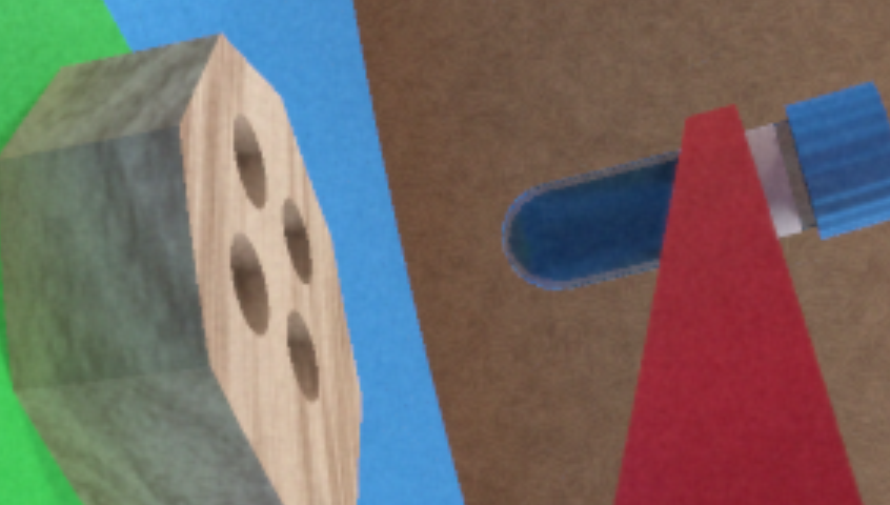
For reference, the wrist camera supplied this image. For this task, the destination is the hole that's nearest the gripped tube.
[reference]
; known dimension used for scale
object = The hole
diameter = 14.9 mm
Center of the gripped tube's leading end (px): [506, 247]
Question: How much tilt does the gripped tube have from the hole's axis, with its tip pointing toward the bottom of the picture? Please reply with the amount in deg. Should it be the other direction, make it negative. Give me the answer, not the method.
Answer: 0
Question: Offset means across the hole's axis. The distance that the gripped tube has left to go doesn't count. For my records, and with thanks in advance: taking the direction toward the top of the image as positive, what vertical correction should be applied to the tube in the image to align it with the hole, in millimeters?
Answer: +2 mm
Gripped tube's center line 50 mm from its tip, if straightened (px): [865, 153]
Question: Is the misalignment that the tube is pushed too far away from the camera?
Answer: No
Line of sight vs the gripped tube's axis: 75°
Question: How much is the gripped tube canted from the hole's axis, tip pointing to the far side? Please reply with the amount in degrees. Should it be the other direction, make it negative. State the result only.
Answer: +10
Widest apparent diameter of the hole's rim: 106 px
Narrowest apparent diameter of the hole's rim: 32 px
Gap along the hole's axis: 37 mm
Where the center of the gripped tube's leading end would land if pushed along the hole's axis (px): [245, 299]
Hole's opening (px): [250, 284]
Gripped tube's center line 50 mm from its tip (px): [877, 151]
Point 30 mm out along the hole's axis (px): [457, 243]
